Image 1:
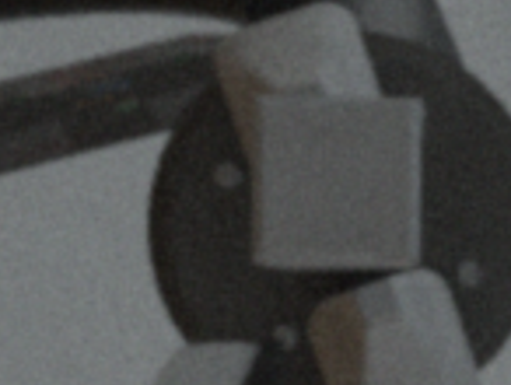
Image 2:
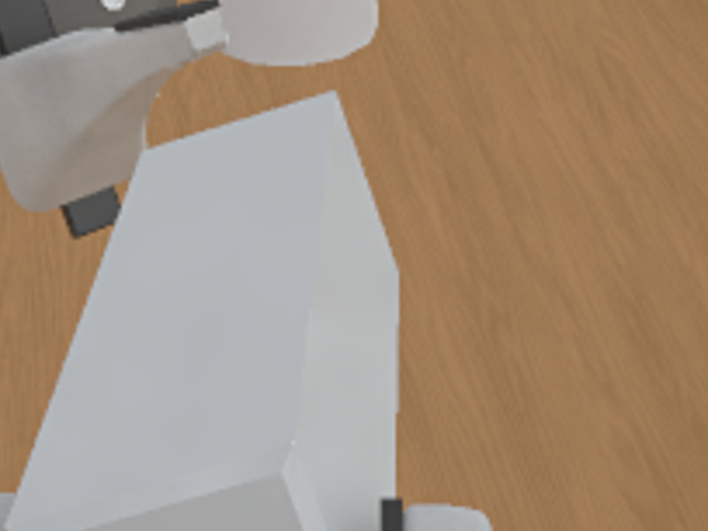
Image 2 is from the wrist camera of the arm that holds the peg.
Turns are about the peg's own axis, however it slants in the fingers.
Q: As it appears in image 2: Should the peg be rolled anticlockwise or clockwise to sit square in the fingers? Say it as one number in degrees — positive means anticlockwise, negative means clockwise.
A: -20
